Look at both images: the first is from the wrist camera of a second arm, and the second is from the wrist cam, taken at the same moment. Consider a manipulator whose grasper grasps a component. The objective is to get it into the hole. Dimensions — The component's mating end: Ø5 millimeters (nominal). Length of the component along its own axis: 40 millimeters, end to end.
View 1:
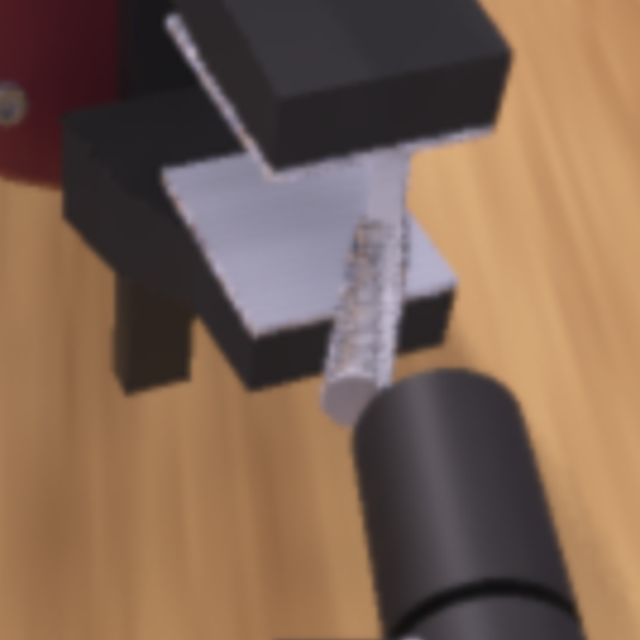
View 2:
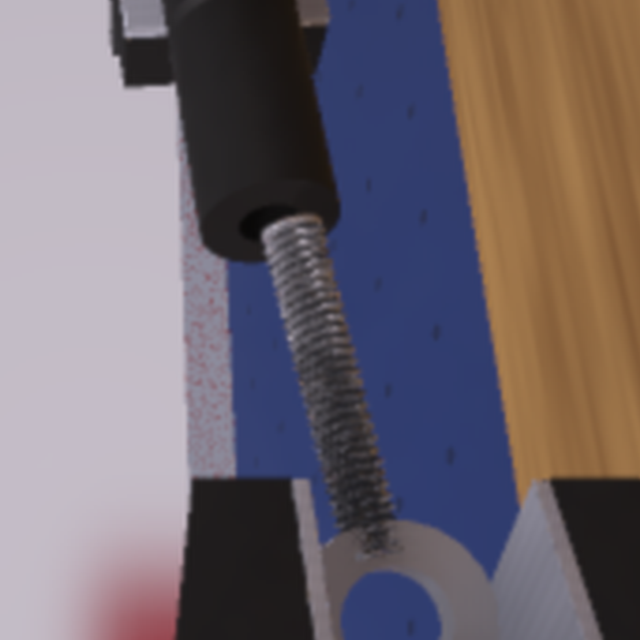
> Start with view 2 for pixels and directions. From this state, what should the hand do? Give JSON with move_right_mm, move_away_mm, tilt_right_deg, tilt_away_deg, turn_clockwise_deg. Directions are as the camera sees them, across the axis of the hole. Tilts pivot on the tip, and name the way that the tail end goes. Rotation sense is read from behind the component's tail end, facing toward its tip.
{"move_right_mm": -1.6, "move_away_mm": 5.1, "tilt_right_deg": -3, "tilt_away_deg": -13, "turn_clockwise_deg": 0}
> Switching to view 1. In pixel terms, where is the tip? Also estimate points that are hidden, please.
(354, 401)
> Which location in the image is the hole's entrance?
(437, 436)
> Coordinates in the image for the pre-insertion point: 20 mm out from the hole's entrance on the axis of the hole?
(401, 273)
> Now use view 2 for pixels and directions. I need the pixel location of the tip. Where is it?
(291, 227)
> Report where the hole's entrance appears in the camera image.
(269, 223)
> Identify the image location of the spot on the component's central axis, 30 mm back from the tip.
(384, 596)
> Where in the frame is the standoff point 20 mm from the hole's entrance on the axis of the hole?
(309, 435)
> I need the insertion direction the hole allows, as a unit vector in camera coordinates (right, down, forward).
[-0.10, -0.92, 0.38]
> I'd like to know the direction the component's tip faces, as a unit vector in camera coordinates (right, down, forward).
[-0.21, -0.96, 0.17]
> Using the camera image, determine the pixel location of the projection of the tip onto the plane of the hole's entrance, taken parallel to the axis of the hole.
(282, 183)
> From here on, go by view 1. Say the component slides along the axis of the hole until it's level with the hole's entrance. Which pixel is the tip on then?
(360, 439)
